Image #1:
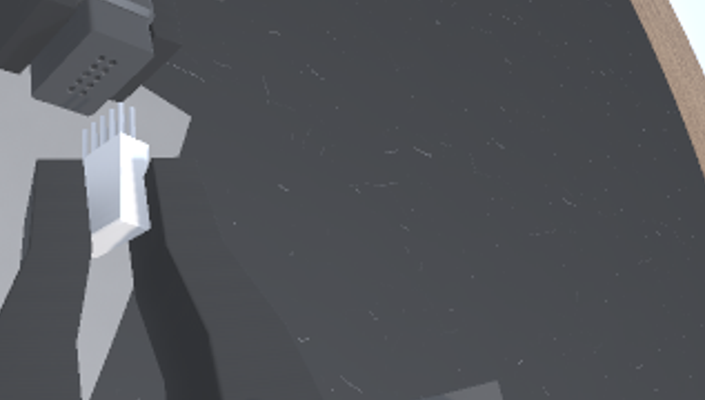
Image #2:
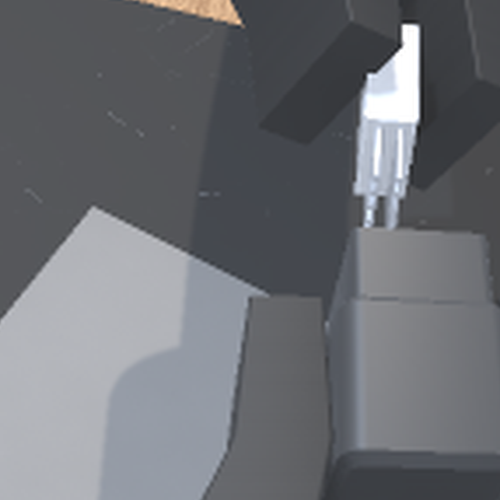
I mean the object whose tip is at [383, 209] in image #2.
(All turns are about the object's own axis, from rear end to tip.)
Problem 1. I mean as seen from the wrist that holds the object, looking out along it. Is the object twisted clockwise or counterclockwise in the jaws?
clockwise
